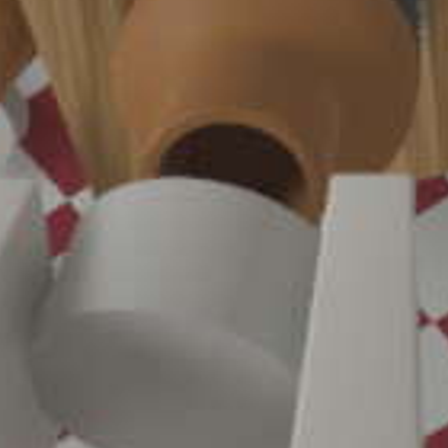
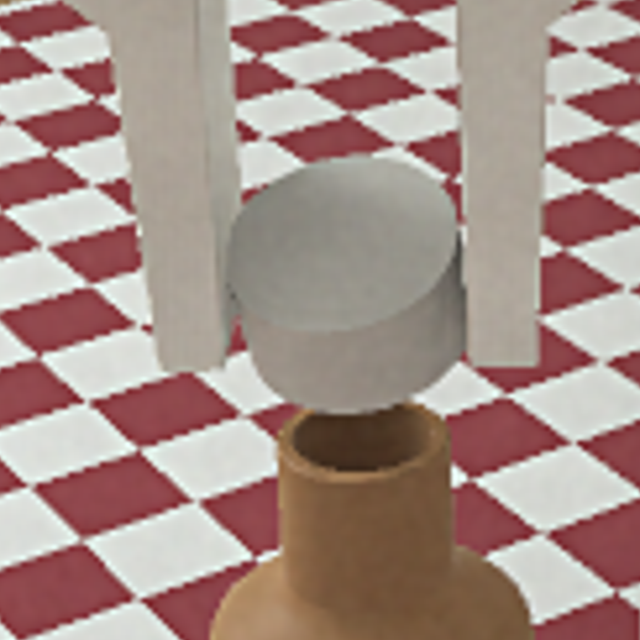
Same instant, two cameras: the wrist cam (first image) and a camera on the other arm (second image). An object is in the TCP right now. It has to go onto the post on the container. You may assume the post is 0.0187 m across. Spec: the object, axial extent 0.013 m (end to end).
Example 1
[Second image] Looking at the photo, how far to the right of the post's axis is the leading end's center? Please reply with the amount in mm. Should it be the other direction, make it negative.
0.5
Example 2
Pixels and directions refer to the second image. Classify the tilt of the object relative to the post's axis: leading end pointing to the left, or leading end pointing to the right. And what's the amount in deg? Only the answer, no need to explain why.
Right, 8°
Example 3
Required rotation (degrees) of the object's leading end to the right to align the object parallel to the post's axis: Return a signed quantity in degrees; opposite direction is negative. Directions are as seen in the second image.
-8
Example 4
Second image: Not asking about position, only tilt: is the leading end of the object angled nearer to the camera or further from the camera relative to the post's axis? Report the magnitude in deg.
Further, 20°
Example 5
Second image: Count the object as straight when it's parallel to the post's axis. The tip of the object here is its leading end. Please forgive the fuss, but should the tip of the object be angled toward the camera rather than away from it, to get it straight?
Yes
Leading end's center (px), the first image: [210, 266]
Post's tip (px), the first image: [230, 192]
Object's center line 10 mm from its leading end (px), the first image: [180, 368]
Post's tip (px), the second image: [362, 435]
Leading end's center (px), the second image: [362, 324]
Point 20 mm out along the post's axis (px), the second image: [354, 266]
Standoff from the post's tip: 13.0 mm
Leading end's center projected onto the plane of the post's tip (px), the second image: [367, 434]
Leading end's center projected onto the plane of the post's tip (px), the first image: [234, 190]
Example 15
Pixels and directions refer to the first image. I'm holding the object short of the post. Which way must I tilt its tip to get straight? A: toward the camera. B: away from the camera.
B
